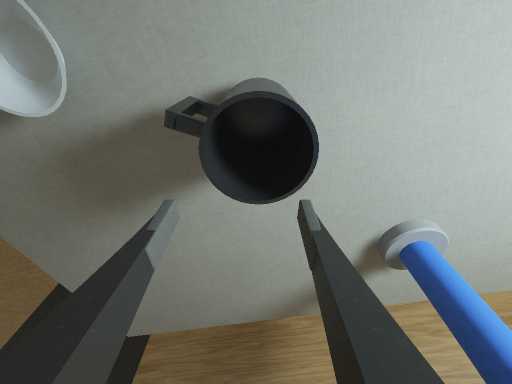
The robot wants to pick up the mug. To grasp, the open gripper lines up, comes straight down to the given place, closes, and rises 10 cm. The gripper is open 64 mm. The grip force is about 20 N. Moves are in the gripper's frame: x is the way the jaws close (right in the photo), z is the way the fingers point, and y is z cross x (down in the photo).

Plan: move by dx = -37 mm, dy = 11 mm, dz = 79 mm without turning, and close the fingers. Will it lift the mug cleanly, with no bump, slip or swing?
Yes.

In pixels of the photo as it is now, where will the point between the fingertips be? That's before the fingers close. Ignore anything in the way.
(203, 163)

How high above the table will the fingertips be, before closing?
59 mm
